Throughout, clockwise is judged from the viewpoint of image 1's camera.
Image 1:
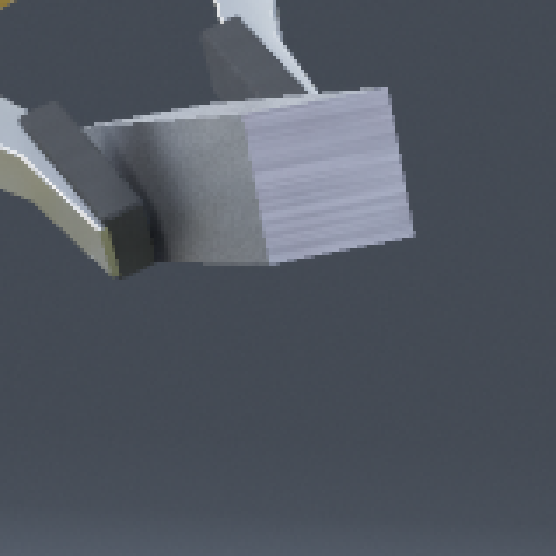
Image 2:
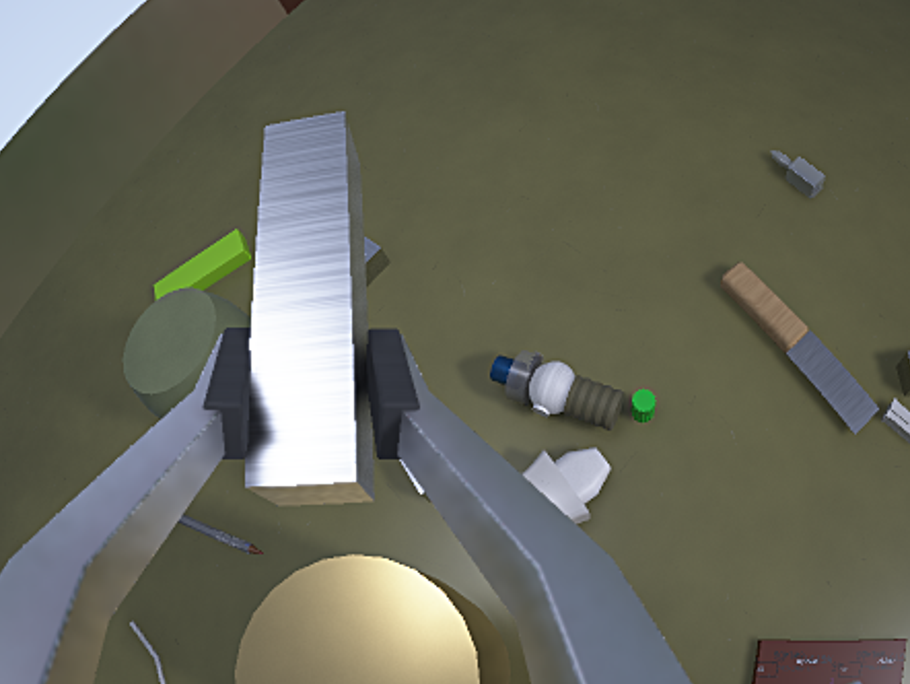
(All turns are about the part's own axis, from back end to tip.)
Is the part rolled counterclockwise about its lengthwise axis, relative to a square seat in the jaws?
no

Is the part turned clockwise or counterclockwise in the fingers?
clockwise
